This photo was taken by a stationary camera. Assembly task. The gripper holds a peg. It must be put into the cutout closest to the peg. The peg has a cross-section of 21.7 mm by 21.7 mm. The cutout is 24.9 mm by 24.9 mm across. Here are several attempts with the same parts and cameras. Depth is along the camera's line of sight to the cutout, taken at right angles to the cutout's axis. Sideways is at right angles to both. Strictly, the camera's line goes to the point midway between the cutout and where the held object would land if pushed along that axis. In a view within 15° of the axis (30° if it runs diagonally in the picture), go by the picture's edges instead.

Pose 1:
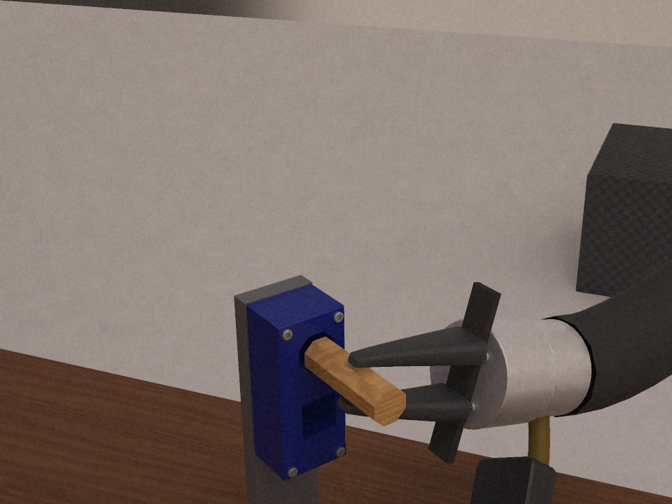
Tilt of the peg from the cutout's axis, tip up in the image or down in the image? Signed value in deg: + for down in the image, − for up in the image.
0

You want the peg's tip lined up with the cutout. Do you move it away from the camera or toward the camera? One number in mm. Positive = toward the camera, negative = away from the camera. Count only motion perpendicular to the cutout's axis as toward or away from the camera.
-0.5

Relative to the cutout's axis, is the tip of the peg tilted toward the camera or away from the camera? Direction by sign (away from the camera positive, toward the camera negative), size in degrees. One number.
0
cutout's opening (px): (317, 353)

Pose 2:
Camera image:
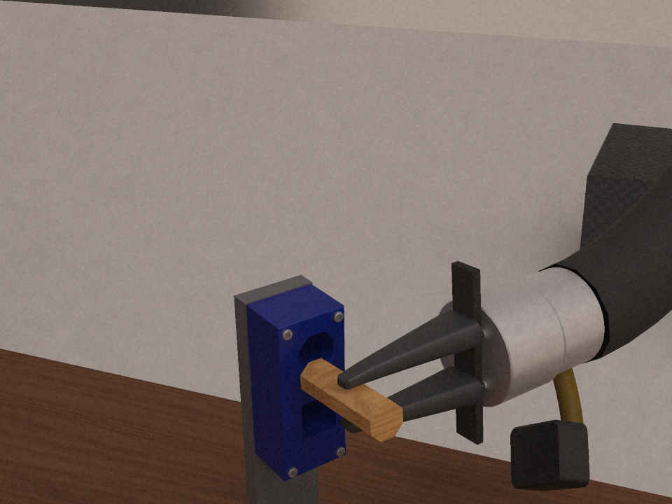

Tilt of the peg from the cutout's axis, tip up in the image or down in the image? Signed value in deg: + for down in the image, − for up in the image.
+4

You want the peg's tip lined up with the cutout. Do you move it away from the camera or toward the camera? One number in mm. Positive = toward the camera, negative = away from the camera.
-0.2

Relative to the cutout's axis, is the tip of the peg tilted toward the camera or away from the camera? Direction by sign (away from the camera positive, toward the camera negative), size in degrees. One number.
+4
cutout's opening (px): (317, 353)

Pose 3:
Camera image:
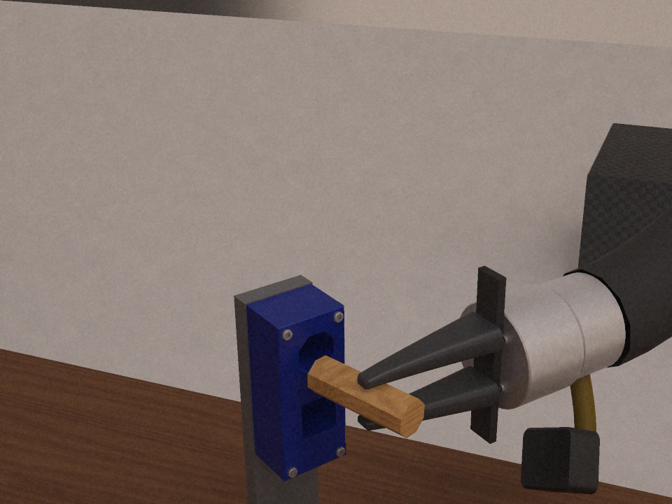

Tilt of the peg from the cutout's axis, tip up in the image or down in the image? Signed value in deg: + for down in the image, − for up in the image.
+10

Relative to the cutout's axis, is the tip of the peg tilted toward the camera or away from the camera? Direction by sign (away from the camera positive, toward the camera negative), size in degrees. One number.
-10
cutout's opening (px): (317, 353)

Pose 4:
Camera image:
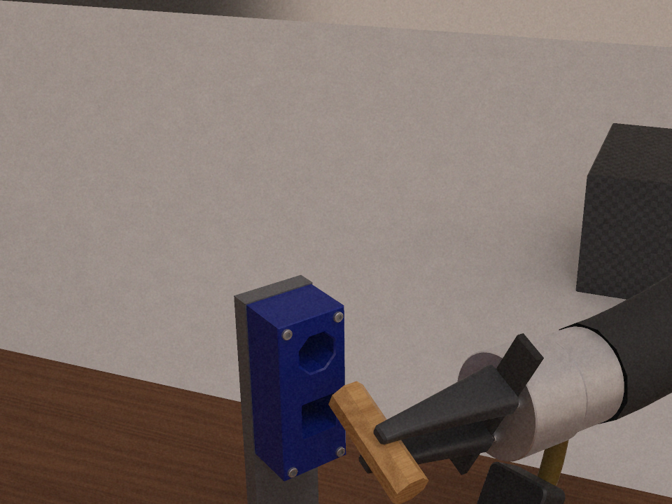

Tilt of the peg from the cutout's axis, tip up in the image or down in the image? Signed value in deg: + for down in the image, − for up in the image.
-17

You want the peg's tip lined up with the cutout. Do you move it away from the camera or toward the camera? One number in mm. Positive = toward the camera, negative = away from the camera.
+6.6

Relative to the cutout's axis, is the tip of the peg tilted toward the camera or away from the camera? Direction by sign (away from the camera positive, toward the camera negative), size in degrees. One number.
-17
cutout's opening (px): (317, 353)

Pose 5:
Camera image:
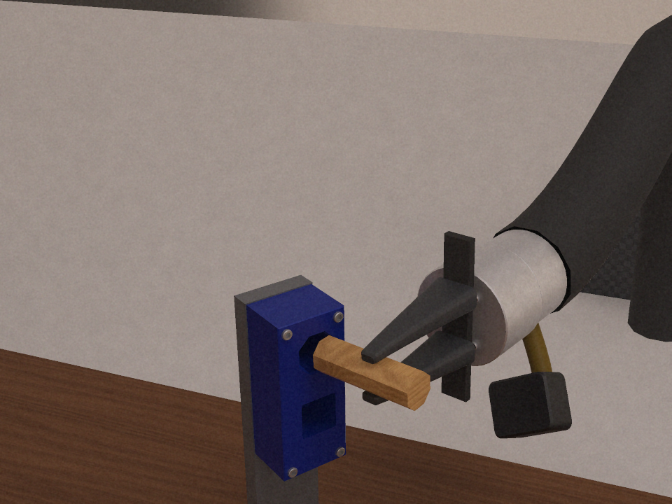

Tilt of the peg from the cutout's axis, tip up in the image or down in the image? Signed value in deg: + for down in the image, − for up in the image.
+12

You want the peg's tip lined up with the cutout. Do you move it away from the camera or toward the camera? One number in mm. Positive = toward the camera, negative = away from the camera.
+2.5

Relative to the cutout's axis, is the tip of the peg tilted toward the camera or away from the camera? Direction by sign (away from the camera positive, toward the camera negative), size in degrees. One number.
-10
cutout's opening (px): (317, 353)

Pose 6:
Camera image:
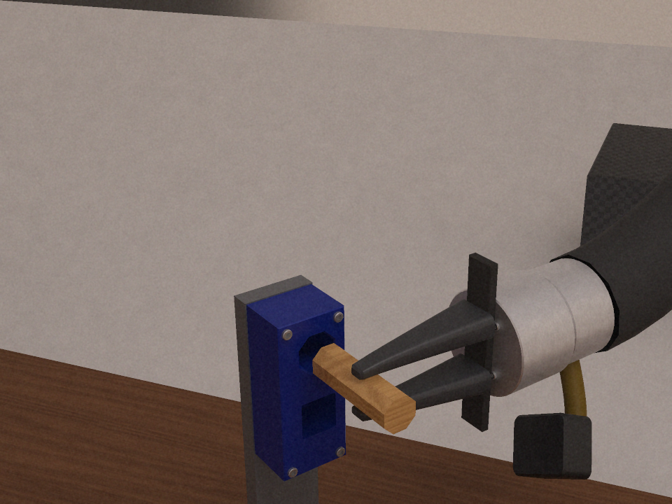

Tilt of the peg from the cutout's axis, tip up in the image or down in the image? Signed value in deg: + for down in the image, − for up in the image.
0

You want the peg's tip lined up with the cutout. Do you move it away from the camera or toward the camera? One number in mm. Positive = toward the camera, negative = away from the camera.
0.0

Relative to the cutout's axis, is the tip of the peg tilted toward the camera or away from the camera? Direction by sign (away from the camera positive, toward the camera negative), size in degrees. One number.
0
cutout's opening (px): (317, 353)

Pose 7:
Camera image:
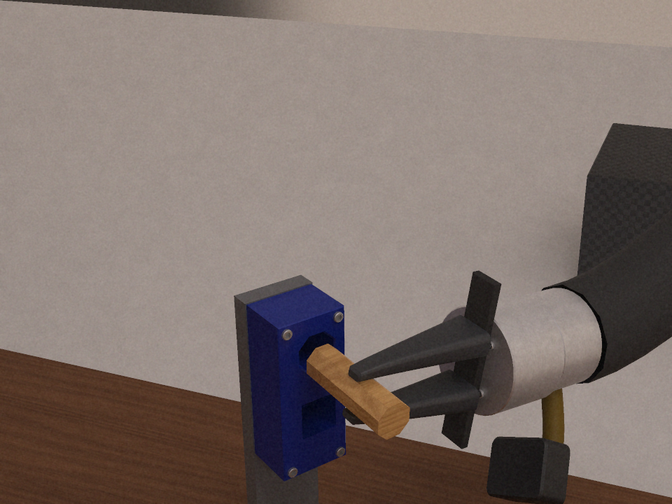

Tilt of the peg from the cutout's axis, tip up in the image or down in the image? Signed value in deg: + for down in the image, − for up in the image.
-2

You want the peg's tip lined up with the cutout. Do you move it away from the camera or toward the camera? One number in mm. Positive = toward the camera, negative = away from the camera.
-2.3

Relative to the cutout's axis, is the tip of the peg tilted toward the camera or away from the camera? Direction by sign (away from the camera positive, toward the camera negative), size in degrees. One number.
-3
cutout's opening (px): (317, 353)

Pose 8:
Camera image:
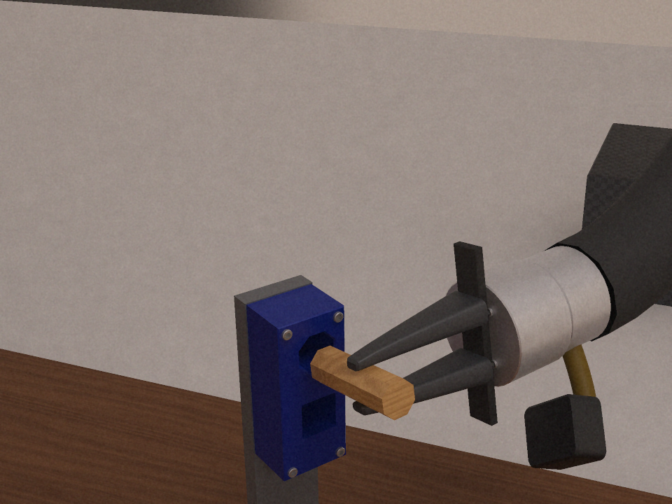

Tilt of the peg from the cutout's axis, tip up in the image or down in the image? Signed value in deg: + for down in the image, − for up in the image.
+7

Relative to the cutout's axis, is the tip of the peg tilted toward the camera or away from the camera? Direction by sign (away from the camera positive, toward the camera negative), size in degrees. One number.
+7
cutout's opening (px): (317, 353)
